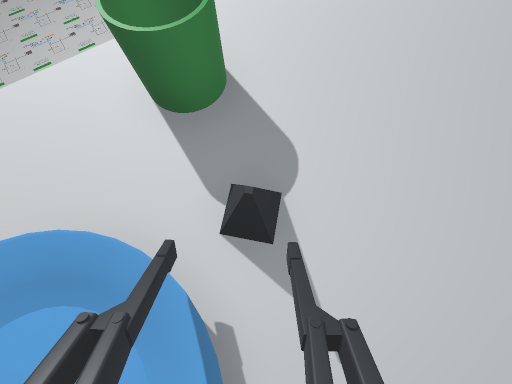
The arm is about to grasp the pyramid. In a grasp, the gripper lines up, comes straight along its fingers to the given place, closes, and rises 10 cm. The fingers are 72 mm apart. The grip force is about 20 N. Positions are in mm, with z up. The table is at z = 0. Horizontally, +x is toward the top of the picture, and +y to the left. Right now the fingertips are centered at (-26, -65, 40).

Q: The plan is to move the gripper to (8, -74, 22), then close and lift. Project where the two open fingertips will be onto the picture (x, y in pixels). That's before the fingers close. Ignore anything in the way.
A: (199, 205) and (293, 206)

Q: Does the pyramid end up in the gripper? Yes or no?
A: Yes

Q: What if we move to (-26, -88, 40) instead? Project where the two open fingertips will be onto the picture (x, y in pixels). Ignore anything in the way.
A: (211, 247) and (322, 250)

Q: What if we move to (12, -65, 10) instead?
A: (193, 203) and (280, 205)
